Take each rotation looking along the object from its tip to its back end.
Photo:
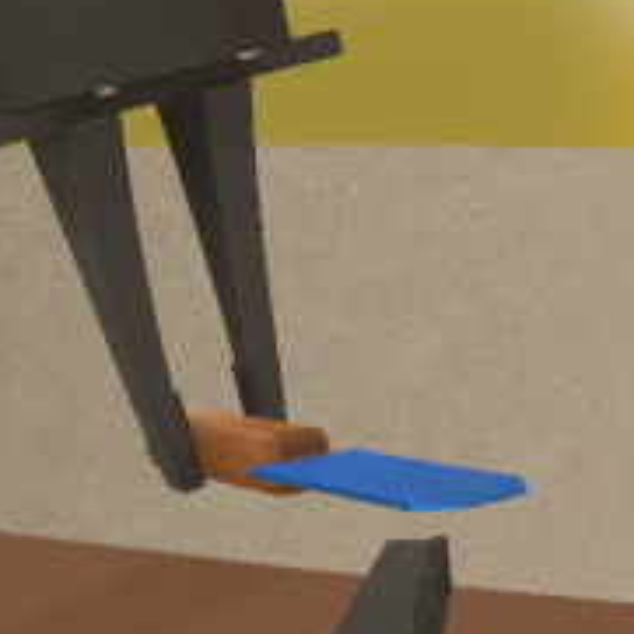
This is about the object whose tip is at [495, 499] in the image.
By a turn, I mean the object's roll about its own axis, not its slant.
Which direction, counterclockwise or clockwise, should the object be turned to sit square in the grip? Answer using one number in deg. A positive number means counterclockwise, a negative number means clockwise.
11
